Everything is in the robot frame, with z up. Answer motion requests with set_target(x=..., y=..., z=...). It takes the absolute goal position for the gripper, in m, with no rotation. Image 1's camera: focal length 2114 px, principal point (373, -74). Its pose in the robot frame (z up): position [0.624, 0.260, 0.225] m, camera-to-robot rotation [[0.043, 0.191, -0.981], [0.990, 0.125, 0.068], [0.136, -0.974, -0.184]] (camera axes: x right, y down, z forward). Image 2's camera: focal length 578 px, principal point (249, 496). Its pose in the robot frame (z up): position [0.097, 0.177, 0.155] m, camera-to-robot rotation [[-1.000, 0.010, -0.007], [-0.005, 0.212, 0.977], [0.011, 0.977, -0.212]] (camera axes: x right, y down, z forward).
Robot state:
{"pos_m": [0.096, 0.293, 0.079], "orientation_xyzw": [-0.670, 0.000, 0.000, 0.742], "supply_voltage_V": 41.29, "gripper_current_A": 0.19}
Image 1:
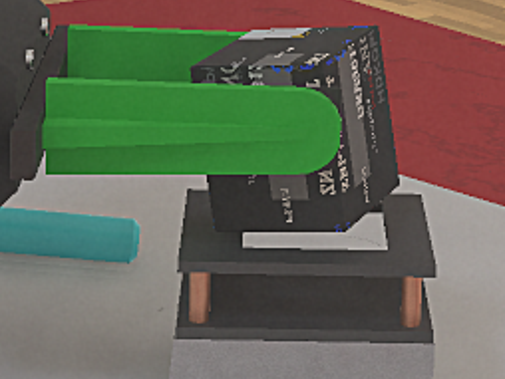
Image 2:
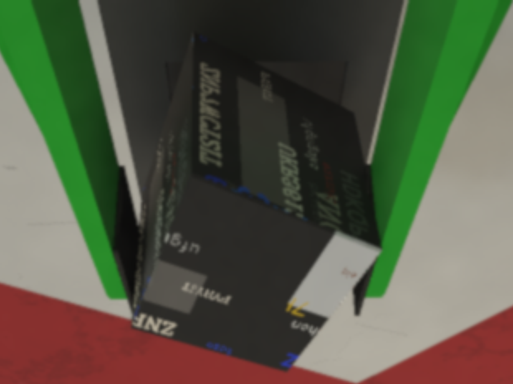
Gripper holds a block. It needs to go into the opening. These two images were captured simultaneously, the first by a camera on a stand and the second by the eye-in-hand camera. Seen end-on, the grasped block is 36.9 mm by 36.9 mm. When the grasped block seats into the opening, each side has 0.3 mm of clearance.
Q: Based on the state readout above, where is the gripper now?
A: [0.096, 0.293, 0.079]
